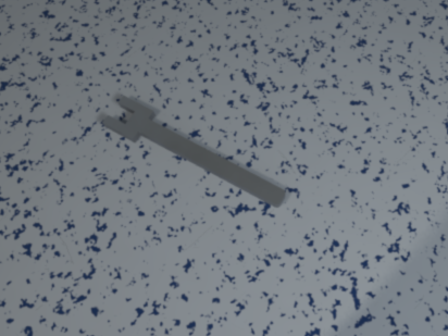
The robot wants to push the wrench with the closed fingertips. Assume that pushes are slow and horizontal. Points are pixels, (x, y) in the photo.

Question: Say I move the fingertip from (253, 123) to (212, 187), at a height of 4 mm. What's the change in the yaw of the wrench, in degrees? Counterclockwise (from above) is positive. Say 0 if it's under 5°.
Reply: -23

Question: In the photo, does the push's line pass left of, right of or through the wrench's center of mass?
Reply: Right of it
